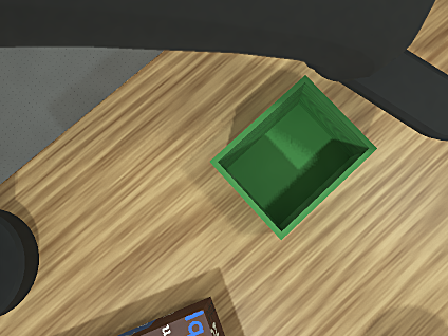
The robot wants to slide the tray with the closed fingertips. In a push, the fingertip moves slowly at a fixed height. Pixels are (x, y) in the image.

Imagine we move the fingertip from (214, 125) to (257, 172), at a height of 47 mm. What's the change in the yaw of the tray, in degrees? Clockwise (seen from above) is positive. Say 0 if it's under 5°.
-31
